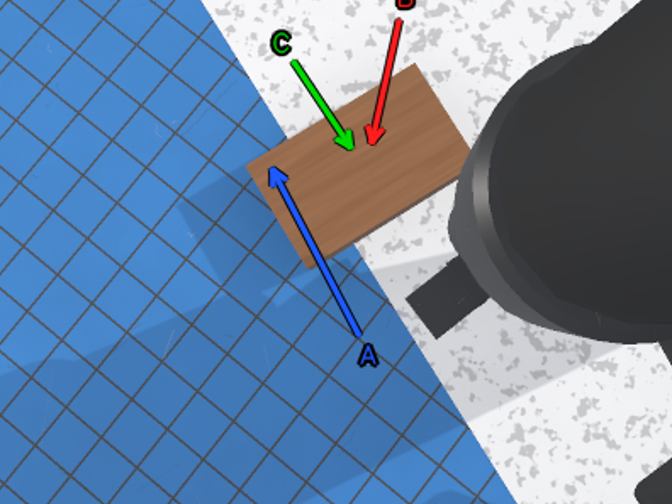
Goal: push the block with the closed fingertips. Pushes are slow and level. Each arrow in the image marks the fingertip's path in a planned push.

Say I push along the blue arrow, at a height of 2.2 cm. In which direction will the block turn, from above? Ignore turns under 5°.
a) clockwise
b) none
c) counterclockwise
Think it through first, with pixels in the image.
The push goes from (358, 334) to (272, 169).
In the image, it goes mostly up.
The center of mass is at (362, 168).
The push's line passes left of the center of mass.
Pushing up, left of the center of mass, turns it clockwise.
Answer: a
